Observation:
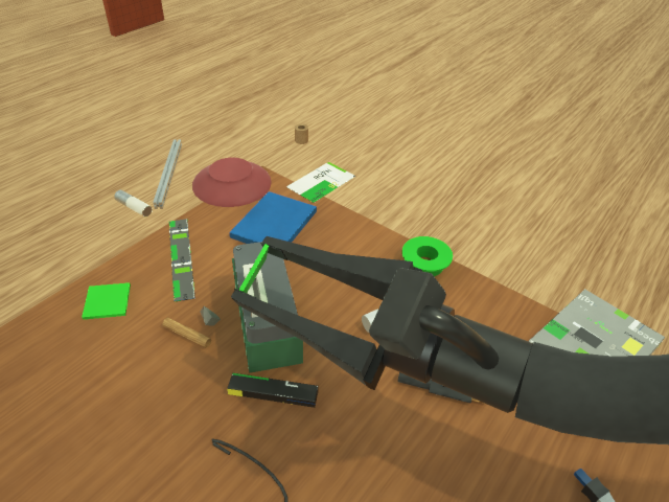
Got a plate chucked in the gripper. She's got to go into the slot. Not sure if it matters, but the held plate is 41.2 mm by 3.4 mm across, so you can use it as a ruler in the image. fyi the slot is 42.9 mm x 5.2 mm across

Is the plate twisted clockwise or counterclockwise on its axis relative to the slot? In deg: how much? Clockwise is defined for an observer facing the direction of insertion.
Clockwise, 37 degrees
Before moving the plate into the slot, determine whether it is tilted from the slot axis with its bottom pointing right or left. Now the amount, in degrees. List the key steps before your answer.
Bottom at (252, 279)
30 mm back along its center line: (253, 270)
If it were straight, that would be at (250, 252)
The difference has a component of 2.1 px right
At about 1.27 px/mm, that's 2.1 / 1.27 = 1.7 mm
Its top leans asin(1.7 / 30) = 3° that way, so its bottom points left
Answer: Left, 3 degrees
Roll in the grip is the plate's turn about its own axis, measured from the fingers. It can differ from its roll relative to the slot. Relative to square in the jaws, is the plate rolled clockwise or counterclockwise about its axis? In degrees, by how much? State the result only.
0 degrees
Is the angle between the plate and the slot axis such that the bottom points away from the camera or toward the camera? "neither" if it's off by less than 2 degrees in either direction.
Away
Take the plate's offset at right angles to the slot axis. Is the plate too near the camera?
Yes
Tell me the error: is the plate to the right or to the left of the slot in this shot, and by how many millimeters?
To the left, 1.7 millimeters
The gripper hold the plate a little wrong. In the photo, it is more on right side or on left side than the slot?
Left side
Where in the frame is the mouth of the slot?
(255, 284)
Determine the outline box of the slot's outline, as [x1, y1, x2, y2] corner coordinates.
[248, 267, 261, 303]
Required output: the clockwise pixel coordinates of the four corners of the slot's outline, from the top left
(248, 268), (254, 267), (261, 302), (255, 303)
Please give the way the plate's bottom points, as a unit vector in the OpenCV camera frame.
[-0.17, 0.28, 0.95]
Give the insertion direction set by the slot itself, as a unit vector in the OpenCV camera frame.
[-0.03, 0.74, 0.67]
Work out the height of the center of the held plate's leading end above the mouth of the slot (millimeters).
11.2 mm
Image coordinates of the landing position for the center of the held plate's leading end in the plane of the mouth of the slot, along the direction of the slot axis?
(253, 288)
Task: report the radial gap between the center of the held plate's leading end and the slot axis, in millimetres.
4.5 mm
